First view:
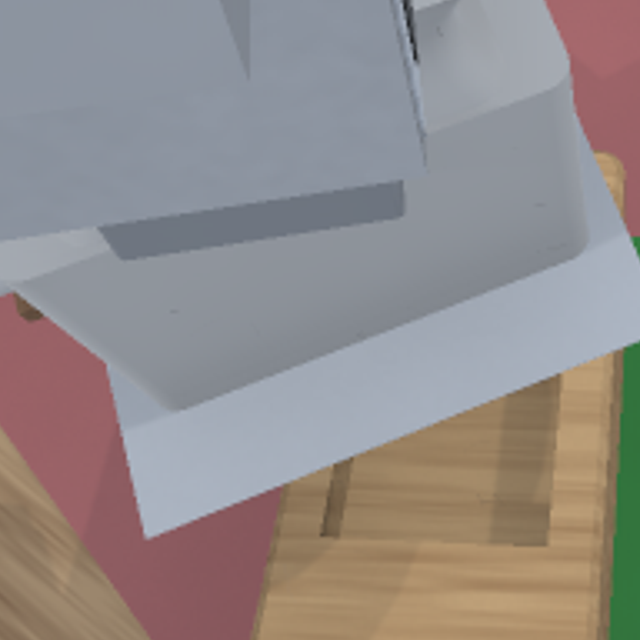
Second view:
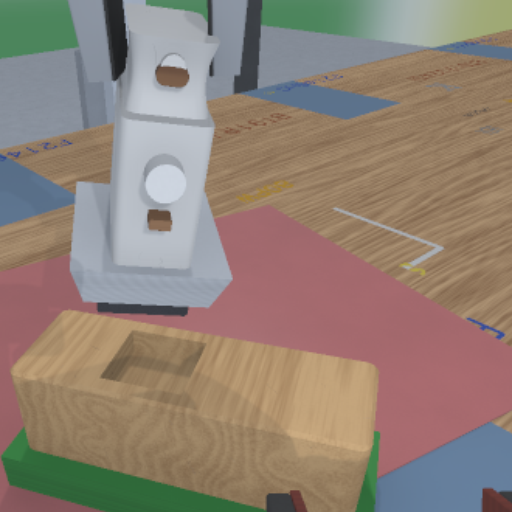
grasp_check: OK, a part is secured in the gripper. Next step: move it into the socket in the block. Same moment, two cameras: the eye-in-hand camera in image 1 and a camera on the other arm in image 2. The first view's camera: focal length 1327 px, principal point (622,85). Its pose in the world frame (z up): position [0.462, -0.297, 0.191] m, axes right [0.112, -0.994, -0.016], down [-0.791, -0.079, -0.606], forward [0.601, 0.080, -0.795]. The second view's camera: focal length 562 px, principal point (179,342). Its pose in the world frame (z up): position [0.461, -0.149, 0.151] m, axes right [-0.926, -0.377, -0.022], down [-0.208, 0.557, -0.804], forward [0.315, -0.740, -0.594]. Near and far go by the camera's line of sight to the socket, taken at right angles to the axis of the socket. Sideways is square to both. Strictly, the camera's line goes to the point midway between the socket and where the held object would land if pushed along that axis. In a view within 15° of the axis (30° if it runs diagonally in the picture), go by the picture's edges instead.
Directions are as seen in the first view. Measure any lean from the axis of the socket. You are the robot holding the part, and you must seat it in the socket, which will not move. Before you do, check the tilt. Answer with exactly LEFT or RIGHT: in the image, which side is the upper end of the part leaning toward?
LEFT
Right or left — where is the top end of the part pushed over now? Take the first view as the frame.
It is pushed over to the left.
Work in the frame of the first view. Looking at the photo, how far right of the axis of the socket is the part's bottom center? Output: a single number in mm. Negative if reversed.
-1.8
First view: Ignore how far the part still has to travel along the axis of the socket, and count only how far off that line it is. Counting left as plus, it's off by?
1.8 mm
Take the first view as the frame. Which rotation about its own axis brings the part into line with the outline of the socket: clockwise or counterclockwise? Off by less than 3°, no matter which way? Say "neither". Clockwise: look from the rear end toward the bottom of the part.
Clockwise
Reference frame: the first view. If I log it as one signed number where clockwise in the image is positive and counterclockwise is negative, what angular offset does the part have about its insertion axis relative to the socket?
-25°
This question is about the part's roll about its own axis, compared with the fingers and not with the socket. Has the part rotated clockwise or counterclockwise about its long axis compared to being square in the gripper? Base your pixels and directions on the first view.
Counterclockwise
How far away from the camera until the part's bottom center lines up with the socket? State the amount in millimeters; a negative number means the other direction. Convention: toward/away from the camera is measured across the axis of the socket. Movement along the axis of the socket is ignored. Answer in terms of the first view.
-3.0
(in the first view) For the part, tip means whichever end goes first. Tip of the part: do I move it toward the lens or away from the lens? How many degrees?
Toward the lens, 9°
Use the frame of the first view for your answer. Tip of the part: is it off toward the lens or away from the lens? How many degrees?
Away from the lens, 9°
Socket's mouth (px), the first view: (448,432)
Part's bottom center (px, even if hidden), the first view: (391,310)
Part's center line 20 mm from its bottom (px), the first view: (351,237)
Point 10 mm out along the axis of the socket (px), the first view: (437,396)
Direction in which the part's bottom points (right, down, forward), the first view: [0.02, 0.47, 0.88]
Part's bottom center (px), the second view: (139,290)
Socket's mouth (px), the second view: (155,359)
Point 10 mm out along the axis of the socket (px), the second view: (153,332)
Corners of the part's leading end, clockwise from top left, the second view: (99,265), (175,270), (184,316), (98,312)
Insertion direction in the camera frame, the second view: [0.02, 0.80, 0.59]
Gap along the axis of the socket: 25.6 mm
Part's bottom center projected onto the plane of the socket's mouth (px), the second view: (145,364)
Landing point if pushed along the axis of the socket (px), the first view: (425,415)
